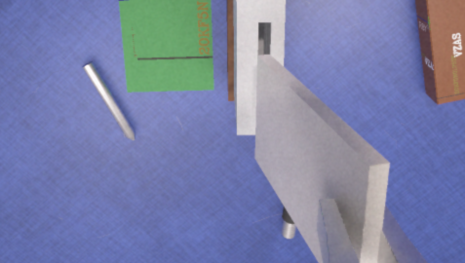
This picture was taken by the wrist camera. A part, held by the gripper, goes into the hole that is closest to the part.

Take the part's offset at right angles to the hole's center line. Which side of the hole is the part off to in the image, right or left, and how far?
Left, 4.3 mm

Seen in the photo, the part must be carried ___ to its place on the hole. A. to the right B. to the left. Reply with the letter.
A

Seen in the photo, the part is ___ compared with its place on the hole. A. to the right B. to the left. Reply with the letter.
B

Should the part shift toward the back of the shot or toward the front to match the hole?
Toward the front

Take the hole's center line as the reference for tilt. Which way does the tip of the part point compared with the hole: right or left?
Left

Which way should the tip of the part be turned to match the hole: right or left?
Right
